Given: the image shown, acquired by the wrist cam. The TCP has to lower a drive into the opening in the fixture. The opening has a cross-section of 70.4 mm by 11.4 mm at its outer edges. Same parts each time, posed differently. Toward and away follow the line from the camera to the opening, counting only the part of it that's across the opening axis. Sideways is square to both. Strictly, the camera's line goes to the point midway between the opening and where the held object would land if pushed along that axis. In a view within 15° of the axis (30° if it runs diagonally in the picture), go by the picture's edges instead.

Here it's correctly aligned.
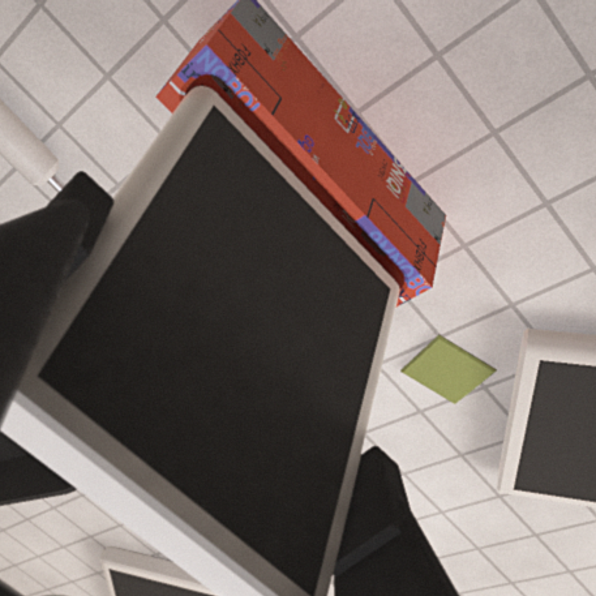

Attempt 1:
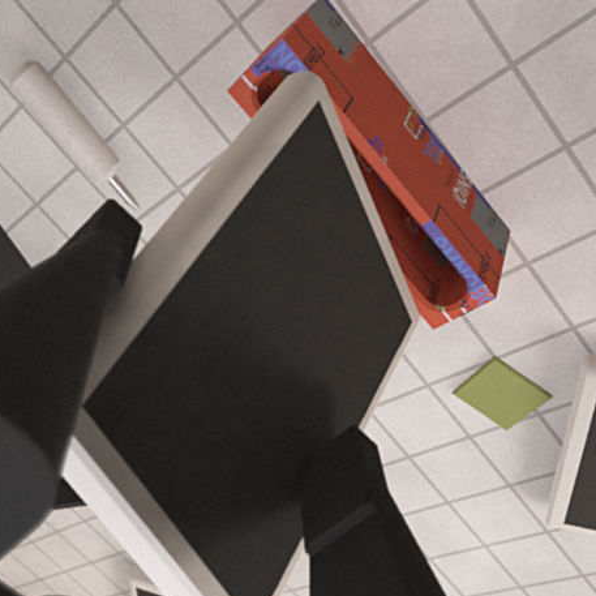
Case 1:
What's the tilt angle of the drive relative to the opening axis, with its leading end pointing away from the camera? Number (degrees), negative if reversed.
-11
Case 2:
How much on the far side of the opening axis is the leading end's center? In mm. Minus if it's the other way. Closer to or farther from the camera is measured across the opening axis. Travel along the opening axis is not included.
0
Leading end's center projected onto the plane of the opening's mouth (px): (365, 196)

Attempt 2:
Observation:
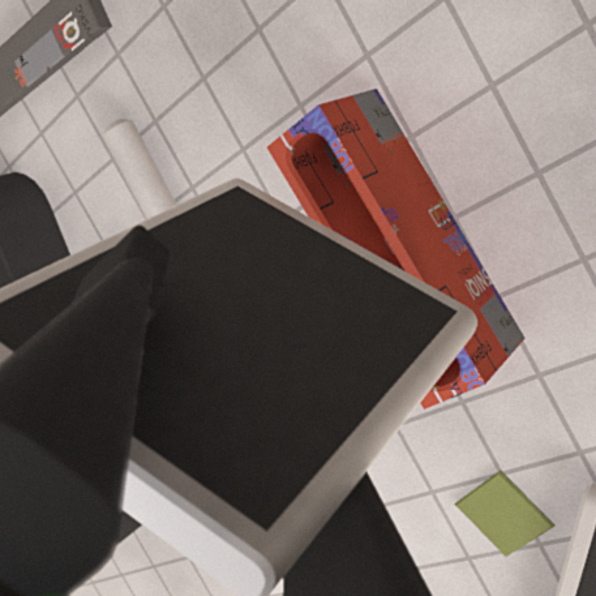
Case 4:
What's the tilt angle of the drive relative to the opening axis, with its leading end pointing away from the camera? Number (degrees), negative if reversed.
1
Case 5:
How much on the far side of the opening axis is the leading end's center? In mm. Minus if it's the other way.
0
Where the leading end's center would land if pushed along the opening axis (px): (362, 245)

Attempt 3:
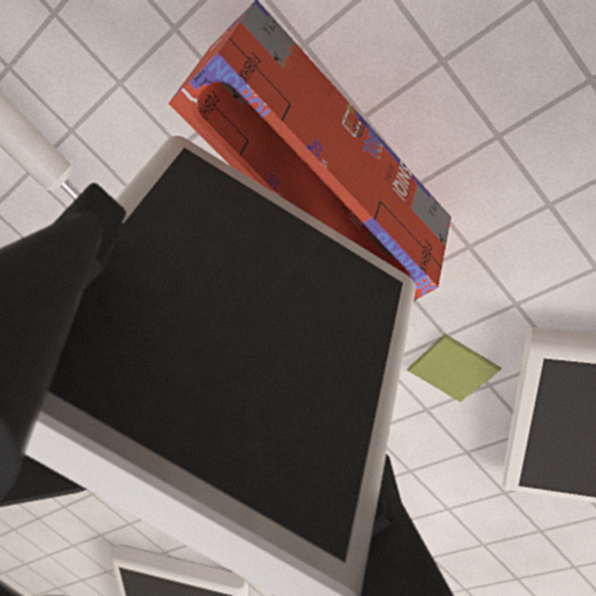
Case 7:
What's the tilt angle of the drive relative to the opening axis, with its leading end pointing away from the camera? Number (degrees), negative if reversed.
7
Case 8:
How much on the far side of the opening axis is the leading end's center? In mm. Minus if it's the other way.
3
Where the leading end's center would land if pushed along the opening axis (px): (296, 205)

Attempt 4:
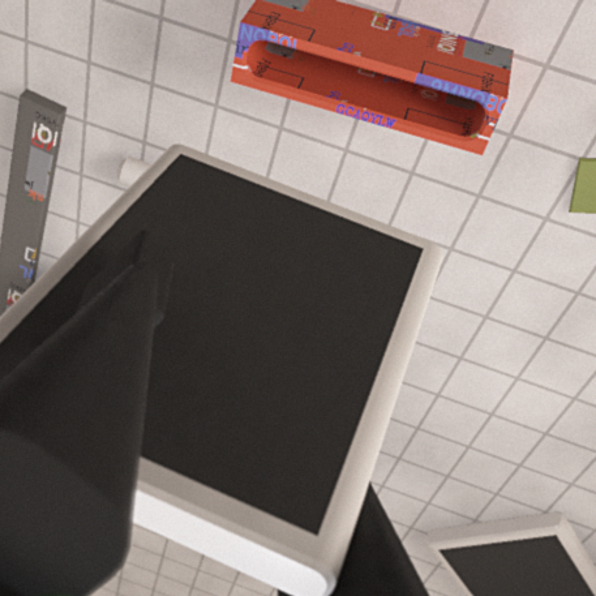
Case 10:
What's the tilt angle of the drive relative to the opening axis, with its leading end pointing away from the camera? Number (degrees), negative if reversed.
3
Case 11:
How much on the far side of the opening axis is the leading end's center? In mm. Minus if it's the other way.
0
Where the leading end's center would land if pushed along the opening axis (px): (351, 85)
